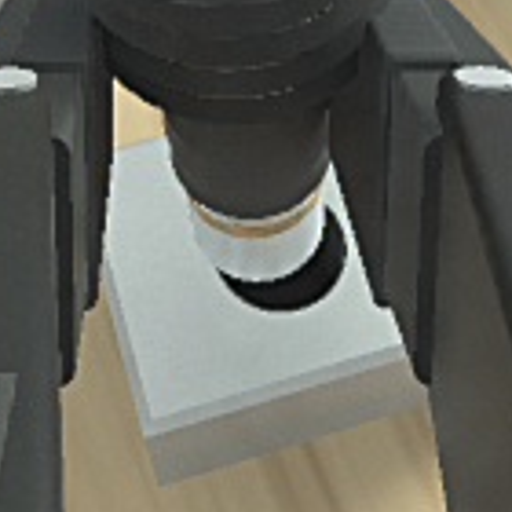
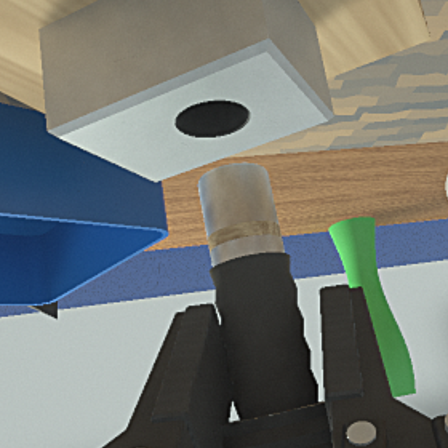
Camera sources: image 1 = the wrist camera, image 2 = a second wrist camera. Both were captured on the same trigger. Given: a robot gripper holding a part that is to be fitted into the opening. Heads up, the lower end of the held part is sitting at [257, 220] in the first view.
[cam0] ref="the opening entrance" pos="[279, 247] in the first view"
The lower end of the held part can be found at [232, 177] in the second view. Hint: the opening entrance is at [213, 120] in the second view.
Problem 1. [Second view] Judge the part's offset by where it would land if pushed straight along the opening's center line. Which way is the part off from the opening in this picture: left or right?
right
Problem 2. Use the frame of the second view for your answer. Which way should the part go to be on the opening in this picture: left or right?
left
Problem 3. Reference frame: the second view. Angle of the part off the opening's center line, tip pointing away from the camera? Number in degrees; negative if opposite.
-0.6
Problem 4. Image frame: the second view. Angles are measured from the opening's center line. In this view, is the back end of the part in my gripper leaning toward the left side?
No
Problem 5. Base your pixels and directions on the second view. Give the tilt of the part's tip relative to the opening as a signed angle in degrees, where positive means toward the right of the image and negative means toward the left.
-1.9°
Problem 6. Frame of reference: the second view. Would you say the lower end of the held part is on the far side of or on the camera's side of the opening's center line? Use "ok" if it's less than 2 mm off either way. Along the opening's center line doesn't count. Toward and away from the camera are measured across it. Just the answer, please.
Camera's side
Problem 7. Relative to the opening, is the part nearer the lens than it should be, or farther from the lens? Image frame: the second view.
Nearer
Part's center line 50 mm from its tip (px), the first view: [239, 26]
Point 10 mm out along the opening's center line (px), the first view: [279, 220]
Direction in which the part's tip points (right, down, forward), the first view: [0.08, 0.57, 0.82]
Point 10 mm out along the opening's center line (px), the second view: [218, 154]
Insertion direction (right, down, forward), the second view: [-0.18, -0.95, 0.24]
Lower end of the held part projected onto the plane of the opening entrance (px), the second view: [221, 111]
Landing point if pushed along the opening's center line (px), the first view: [258, 270]
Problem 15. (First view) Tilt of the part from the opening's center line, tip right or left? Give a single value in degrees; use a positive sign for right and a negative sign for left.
1.8
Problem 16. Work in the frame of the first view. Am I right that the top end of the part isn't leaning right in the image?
Yes
